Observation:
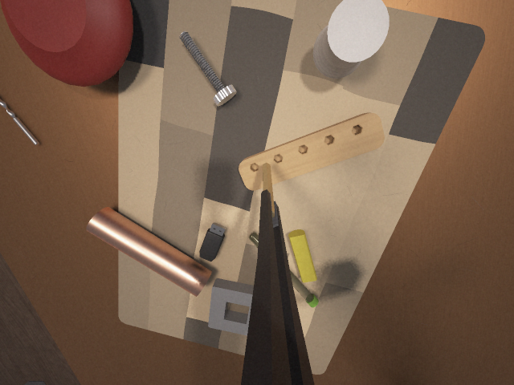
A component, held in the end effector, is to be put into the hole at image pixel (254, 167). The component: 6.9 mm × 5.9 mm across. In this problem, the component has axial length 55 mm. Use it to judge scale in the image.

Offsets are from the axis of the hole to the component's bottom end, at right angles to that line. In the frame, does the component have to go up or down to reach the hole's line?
It has to go down in the frame.
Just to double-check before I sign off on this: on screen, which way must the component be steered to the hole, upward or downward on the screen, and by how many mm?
Downward, 5.7 mm
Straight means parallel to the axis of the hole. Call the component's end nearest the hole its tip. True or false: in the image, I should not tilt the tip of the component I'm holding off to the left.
True
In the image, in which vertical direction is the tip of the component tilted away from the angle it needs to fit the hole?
Up
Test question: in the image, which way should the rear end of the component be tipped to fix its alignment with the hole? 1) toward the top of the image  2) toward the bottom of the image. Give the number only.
1
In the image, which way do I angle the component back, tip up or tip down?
Tip down
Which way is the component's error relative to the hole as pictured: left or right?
Right
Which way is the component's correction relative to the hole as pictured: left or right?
Left
